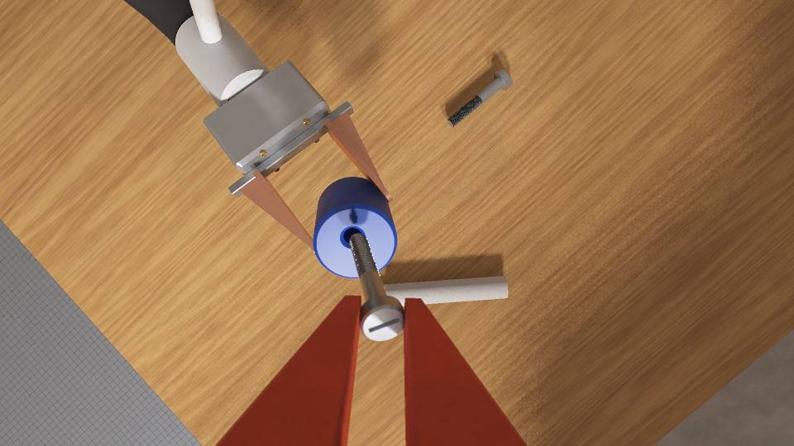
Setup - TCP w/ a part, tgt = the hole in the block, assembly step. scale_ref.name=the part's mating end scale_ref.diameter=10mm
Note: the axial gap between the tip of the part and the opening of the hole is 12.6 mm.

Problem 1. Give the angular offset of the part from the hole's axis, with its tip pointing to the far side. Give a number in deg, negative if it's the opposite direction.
-4.9

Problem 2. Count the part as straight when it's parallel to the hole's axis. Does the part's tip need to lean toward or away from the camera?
It needs to lean away from the camera.

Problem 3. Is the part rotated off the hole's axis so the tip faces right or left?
left

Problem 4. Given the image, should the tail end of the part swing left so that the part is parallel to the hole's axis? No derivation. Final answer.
yes

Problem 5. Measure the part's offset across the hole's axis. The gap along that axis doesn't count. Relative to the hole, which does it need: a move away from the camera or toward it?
away

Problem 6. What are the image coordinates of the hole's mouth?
(352, 237)

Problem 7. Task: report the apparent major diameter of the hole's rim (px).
19 px

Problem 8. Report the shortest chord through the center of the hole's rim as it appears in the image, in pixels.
17 px

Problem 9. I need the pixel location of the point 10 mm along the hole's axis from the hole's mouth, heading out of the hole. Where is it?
(353, 245)

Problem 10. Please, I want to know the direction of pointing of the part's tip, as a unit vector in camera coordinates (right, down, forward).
[-0.24, -0.48, 0.84]

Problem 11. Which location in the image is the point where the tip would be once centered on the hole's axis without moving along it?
(353, 248)

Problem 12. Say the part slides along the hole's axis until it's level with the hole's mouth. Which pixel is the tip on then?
(357, 230)

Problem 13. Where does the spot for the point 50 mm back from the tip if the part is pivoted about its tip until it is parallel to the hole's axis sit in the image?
(362, 294)
